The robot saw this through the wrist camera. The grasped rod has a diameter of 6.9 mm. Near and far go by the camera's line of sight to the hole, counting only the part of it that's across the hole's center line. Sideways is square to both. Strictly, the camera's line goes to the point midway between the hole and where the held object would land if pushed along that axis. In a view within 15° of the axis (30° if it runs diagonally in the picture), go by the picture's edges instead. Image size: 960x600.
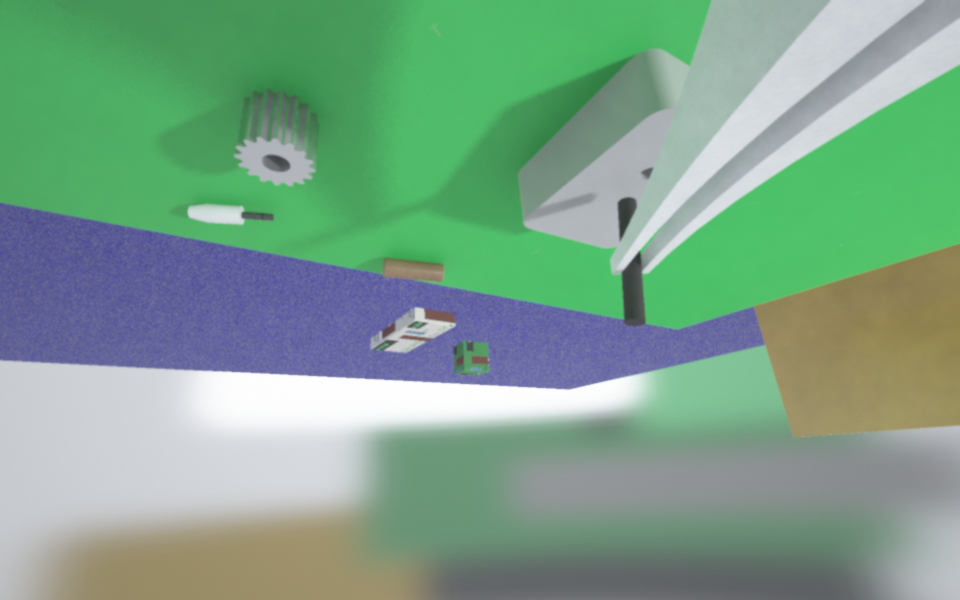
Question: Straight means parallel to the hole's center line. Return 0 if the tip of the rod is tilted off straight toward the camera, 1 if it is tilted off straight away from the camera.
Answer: 1

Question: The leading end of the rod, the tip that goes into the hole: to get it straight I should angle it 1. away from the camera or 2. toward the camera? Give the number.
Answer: 2

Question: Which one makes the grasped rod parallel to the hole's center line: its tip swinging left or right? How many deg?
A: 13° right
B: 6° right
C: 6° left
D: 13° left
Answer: C

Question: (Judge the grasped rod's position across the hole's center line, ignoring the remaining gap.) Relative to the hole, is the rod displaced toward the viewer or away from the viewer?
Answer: Away from the viewer

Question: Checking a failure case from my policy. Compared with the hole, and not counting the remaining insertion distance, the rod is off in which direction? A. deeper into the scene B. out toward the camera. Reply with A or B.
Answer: A
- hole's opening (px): (649, 173)
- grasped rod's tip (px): (626, 202)
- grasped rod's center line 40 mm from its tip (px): (633, 298)
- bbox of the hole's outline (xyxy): [638, 167, 659, 179]
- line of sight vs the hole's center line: 57°
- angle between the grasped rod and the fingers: 85°
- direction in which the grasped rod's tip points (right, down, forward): [0.09, -0.91, 0.41]
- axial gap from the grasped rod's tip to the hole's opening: 7 mm
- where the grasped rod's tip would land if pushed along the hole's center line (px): (623, 187)
